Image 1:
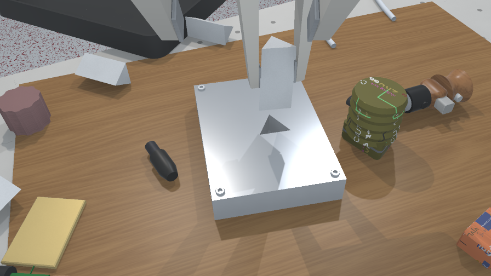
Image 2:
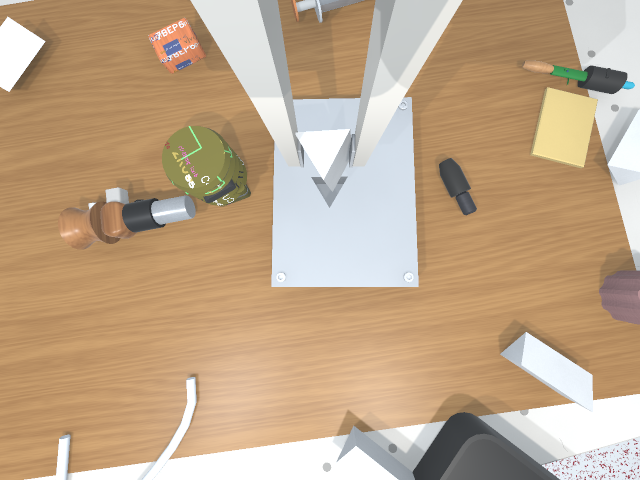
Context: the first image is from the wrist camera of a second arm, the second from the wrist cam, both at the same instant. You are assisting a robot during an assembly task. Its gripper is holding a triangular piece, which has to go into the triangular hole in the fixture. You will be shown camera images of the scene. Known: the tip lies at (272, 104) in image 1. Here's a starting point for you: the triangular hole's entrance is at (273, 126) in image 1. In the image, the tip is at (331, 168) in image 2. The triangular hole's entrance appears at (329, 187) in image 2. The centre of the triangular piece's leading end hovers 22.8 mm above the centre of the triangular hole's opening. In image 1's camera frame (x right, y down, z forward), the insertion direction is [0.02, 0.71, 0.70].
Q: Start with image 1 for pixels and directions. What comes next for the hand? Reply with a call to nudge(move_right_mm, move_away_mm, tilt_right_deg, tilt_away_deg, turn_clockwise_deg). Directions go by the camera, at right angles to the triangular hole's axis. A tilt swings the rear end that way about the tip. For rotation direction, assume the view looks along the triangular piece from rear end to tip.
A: nudge(0.9, 3.7, -2, -9, 1)
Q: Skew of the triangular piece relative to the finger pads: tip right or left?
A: left
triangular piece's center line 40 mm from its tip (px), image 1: (276, 46)
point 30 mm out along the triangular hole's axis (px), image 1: (274, 92)
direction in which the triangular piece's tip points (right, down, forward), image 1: [-0.02, 0.82, 0.58]
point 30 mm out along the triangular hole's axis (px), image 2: (328, 169)
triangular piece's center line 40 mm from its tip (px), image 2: (322, 148)
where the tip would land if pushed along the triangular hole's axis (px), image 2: (332, 181)
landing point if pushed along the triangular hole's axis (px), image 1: (271, 129)
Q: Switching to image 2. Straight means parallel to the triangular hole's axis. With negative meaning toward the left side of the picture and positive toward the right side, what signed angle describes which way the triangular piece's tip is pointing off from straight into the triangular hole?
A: +5°
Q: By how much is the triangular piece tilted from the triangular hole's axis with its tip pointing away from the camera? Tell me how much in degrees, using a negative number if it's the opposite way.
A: 9
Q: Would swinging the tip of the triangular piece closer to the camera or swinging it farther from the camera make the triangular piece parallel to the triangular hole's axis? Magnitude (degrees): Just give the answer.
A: closer, 9 degrees
